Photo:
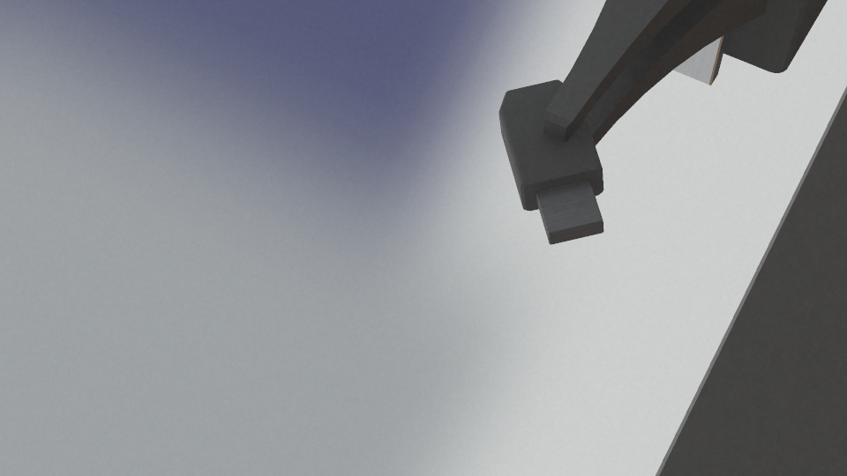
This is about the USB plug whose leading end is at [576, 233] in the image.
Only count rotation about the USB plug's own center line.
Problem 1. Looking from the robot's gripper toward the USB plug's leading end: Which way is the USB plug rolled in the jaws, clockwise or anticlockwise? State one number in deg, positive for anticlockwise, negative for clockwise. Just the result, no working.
-10
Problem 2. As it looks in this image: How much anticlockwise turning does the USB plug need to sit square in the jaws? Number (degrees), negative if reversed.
-10
